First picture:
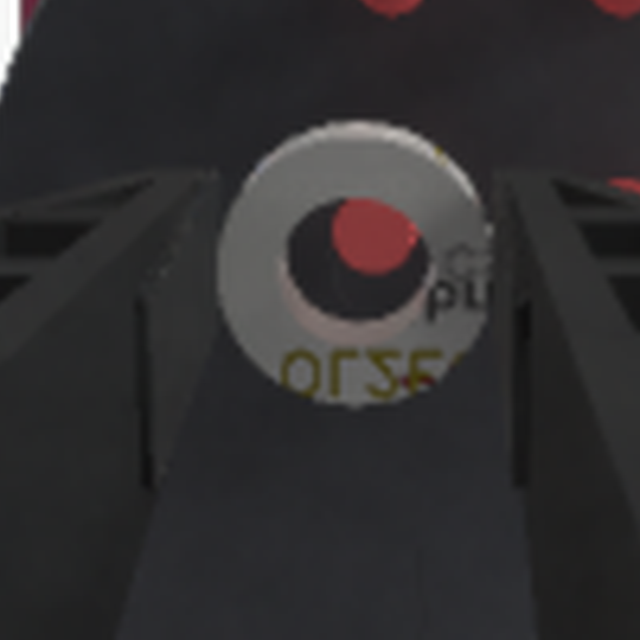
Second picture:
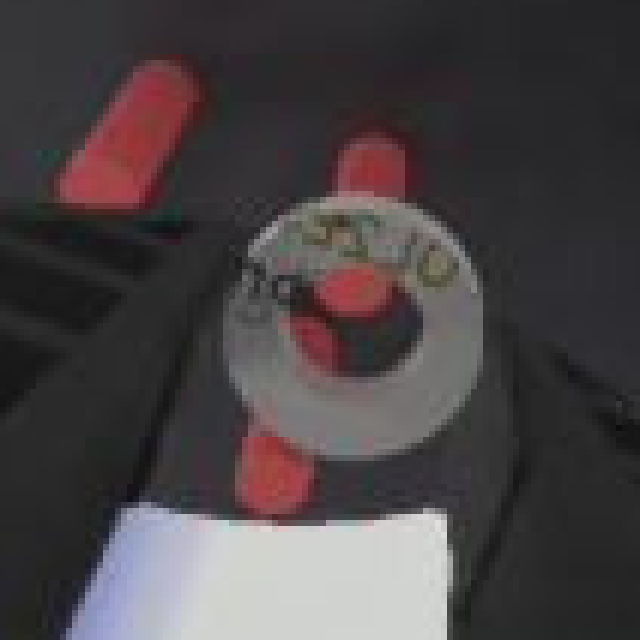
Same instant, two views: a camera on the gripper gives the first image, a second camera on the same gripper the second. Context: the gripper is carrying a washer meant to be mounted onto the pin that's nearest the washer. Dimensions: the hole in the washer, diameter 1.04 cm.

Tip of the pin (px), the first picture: (373, 231)
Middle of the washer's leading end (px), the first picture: (358, 251)
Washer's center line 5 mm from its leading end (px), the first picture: (355, 271)
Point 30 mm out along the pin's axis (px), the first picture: (337, 272)
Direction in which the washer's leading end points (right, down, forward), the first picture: [0.00, -0.13, 0.99]
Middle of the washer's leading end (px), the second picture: (356, 314)
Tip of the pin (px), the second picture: (352, 281)
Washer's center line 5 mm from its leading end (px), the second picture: (353, 335)
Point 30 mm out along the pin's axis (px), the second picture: (308, 511)
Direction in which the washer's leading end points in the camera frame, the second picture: [0.01, -0.20, 0.98]
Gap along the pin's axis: 6.5 mm
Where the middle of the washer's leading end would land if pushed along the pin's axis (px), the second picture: (363, 274)
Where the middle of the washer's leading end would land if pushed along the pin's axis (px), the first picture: (365, 243)

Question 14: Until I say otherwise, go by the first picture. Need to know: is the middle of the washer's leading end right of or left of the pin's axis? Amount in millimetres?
Left, 0.6 mm

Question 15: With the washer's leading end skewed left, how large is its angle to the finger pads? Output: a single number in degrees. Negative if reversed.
0

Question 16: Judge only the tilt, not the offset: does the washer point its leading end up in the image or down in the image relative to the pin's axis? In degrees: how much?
Up, 11 degrees

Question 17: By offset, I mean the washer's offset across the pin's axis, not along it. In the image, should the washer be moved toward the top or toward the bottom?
Top

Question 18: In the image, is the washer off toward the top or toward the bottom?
Bottom

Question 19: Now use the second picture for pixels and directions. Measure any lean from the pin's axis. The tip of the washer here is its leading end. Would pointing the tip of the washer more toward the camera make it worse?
No
